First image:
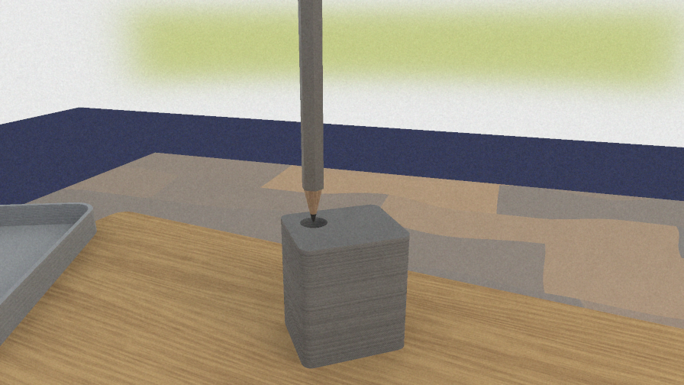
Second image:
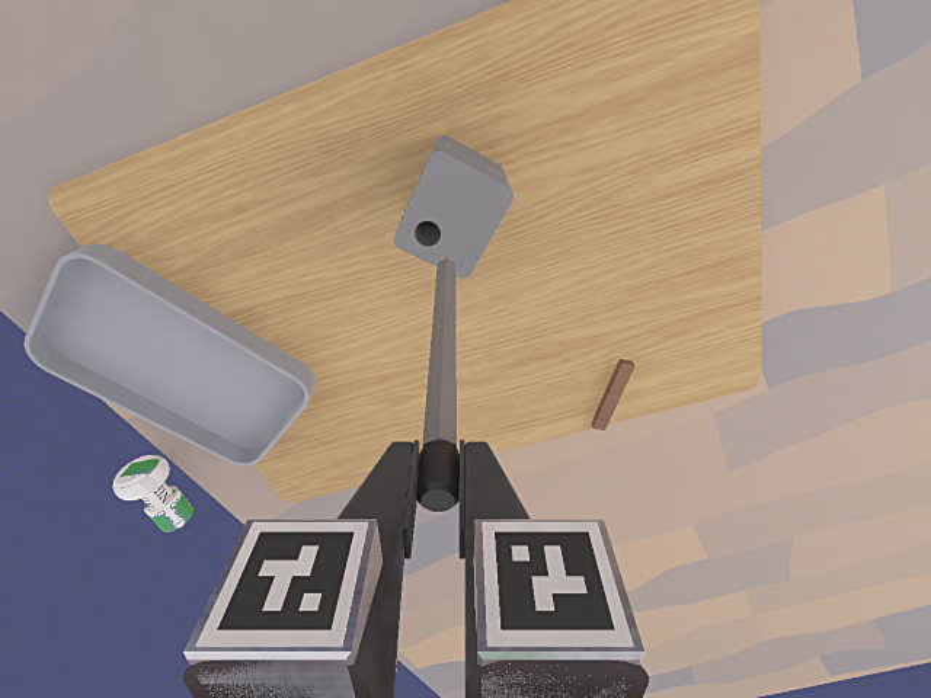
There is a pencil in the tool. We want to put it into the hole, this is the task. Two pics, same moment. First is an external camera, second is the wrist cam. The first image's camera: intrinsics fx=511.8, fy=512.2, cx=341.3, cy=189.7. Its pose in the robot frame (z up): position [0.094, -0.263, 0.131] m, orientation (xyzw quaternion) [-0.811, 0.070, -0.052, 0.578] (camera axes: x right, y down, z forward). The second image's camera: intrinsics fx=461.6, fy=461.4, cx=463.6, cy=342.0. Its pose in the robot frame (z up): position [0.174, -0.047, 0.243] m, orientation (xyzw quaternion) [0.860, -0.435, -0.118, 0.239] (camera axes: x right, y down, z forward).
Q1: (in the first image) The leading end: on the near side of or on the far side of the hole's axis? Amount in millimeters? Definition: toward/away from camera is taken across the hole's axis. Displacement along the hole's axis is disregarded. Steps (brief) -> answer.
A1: The first image: leading end at [313, 221], hole at [313, 222]
The second image: leading end at [447, 255], hole at [427, 233]
Let g be the gap along the axis, d the offset away from the first image's camera, and s the offset to the right in the first image
s ≈ -0.1 mm
In the first image it looks 0.4 mm out along the axis: 0.92 g + 0.38 d = 0.4
In the second image it looks 9.8 mm across the axis (right is positive): -0.87 d + 0.5 s = 9.8
Solving: g = 5.1 mm, d = -11.3 mm
Answer: Near side, 11.3 mm

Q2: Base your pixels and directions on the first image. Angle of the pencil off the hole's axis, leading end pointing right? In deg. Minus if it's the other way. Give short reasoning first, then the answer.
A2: Leading end at [313, 221]
50 mm back along its center line: [311, 89]
If it were straight, that would be at [311, 89]
The difference has a component of 0.1 px right
At about 2.87 px/mm, that's 0.1 / 2.87 = 0.0 mm
Its tail end leans asin(0.0 / 50) = 0° that way
Answer: 0

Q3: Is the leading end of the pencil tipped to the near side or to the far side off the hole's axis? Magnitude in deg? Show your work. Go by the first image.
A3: If it were straight, the pencil would be seen about 67° from end-on
It's seen about 66° from end-on
Its tail end leans 67 - 66 = 1° to the near side, so its leading end points to the far side
Answer: Far side, 1°
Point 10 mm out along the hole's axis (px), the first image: [313, 199]
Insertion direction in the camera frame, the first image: [0.00, 0.95, 0.33]
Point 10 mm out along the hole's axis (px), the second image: [426, 241]
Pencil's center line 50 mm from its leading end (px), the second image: [444, 310]
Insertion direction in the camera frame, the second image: [-0.01, -0.51, 0.86]
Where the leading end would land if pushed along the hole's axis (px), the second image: [447, 251]
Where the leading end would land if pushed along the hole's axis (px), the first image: [313, 233]
